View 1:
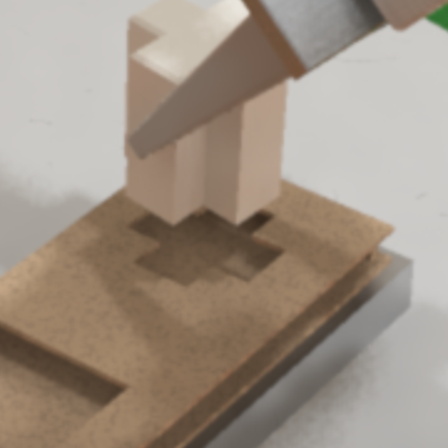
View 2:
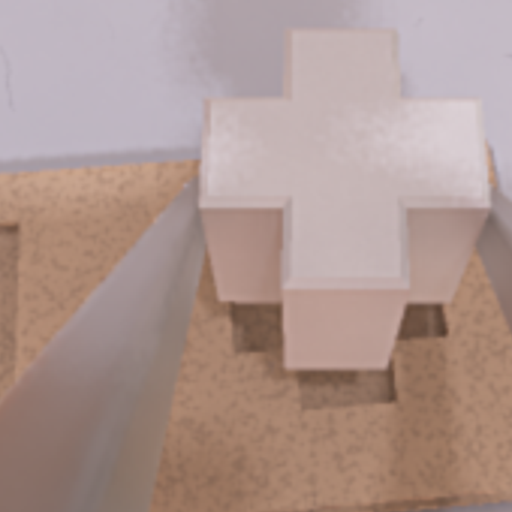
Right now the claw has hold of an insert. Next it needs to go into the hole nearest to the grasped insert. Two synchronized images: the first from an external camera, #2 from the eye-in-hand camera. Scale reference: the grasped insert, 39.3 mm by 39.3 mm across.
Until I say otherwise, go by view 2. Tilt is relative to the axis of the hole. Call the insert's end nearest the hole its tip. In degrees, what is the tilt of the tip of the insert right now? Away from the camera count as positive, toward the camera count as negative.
+4°

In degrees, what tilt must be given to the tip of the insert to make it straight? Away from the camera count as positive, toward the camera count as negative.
-4°

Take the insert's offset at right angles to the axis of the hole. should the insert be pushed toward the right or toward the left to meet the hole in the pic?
toward the right

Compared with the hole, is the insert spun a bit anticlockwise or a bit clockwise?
clockwise
